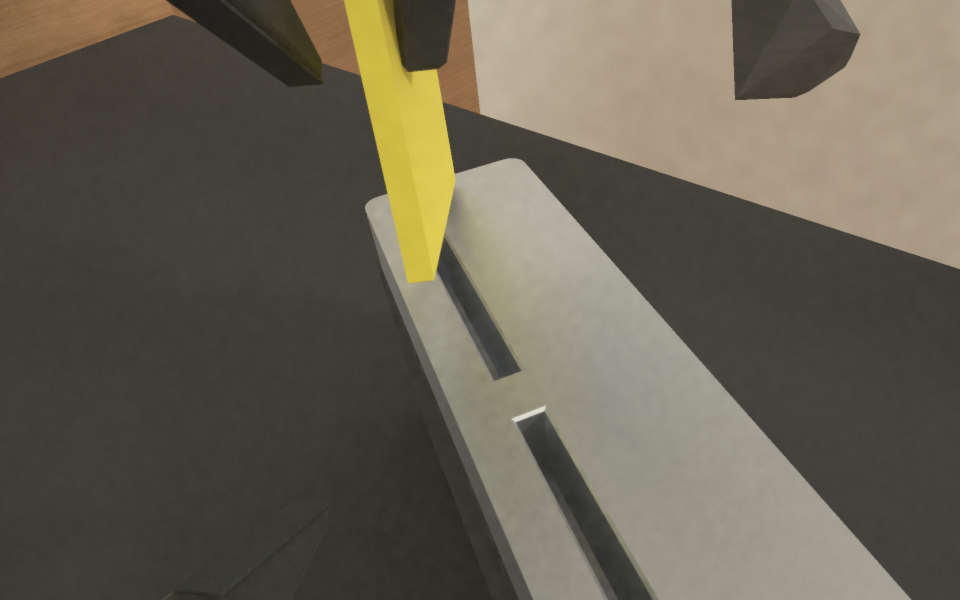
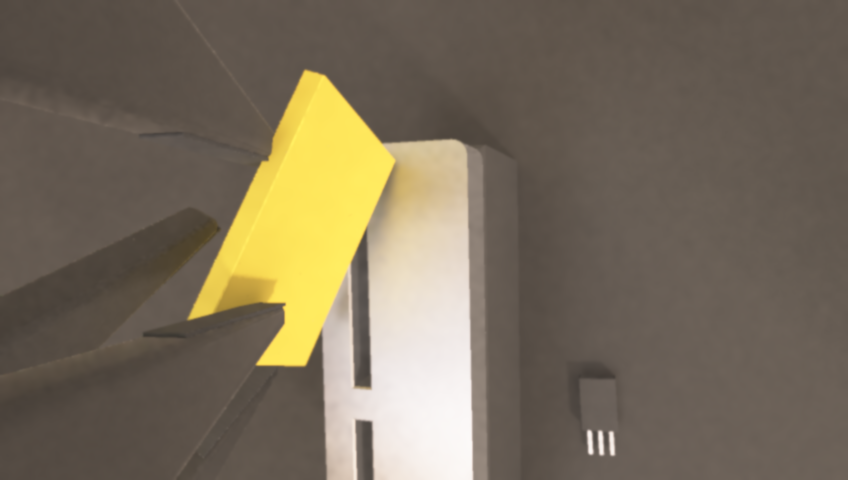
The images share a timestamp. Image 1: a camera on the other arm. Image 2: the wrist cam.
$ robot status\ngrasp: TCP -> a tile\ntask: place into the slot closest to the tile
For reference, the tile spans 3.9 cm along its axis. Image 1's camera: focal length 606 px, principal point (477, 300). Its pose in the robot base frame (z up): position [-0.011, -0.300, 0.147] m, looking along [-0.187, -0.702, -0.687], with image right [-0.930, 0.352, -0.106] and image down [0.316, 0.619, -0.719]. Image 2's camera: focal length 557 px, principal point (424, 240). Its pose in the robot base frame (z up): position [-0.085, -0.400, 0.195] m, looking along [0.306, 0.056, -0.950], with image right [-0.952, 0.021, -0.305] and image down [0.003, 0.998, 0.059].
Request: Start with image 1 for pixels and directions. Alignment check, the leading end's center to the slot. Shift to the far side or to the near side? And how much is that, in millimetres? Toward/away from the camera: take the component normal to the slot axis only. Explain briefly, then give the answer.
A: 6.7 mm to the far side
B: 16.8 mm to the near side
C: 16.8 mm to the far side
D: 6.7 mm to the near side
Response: Image 1: leading end at (436, 222), slot at (454, 276)
Image 2: leading end at (344, 257), slot at (358, 283)
Let g be the gap along the axis, d the offset away from image 1's camera, and s the offset to the right in image 1
s ≈ -1.3 mm
In image 1 it looks 10.2 mm out along the axis: 0.76 g + 0.65 d + 0.01 s = 10.2
In image 2 it looks -6.5 mm across the axis (down is positive): -0.87 d + 0.49 s = -6.5
Solving: g = 7.7 mm, d = 6.7 mm
Answer: D
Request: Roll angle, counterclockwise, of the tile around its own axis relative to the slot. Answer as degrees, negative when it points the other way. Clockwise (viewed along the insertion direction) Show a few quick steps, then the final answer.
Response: Across its leading end, its midline runs from (426, 223) to (447, 221)
Matched to the slot, that would run from (426, 225) to (446, 219)
So it's rolled about 20° clockwise
Answer: -20
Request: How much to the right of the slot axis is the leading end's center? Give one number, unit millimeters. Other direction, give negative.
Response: -1.3
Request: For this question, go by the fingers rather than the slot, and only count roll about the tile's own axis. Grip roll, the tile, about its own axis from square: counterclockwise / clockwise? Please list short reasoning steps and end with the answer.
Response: Across its leading end, its midline runs from (426, 223) to (447, 221)
Square in the fingers, that would run from (426, 225) to (446, 219)
So it's rolled about 21° clockwise
Answer: clockwise
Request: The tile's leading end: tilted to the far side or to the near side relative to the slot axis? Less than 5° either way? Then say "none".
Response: near side
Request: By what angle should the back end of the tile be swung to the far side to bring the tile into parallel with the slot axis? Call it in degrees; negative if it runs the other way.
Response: -16
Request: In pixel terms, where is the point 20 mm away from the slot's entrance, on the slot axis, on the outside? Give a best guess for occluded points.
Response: (437, 183)
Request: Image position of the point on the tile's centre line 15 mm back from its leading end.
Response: (420, 140)
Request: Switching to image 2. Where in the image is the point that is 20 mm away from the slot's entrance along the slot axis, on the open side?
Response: (318, 296)
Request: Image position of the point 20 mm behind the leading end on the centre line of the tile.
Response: (304, 238)
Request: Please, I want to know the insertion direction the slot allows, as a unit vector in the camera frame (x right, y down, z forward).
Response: [0.31, -0.06, 0.95]
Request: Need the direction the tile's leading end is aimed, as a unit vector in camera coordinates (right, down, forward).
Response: [0.25, 0.22, 0.94]
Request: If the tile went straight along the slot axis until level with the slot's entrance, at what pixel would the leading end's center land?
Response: (358, 254)
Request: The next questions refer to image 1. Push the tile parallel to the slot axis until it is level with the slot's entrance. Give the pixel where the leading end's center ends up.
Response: (442, 254)
